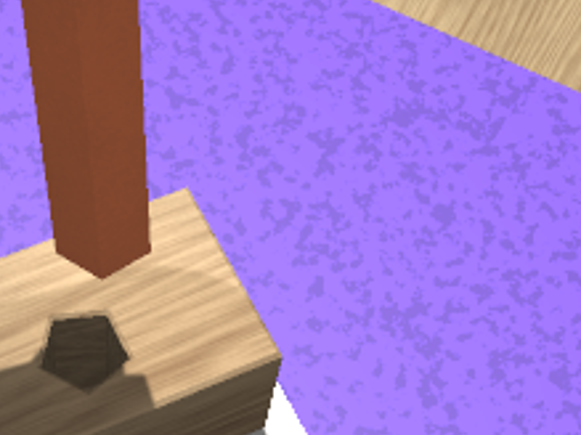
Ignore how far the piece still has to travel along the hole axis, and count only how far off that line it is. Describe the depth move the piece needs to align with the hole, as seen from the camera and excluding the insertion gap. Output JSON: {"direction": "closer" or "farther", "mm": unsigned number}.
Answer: {"direction": "farther", "mm": 1.1}
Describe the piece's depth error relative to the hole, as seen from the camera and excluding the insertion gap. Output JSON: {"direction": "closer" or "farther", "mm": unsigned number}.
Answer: {"direction": "closer", "mm": 1.1}
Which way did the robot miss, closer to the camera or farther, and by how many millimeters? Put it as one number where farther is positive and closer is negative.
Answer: -1.1 mm
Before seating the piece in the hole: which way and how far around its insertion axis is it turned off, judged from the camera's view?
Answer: clockwise 8°
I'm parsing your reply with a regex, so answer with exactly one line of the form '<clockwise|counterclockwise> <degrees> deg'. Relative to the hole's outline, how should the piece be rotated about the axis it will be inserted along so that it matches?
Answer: counterclockwise 8 deg
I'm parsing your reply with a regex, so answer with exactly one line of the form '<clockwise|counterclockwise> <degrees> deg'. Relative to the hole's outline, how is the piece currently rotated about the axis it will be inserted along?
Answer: clockwise 8 deg
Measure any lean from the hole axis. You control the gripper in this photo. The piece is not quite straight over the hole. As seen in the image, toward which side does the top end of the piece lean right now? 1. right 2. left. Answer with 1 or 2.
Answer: 2
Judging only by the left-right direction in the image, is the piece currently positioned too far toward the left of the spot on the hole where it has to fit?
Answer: No
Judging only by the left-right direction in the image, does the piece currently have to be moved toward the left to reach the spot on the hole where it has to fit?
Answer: Yes
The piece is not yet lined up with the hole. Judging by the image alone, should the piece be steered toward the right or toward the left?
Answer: Toward the left
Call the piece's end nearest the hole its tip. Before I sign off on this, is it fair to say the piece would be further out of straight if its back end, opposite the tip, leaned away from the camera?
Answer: Yes
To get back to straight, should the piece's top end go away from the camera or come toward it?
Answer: Toward
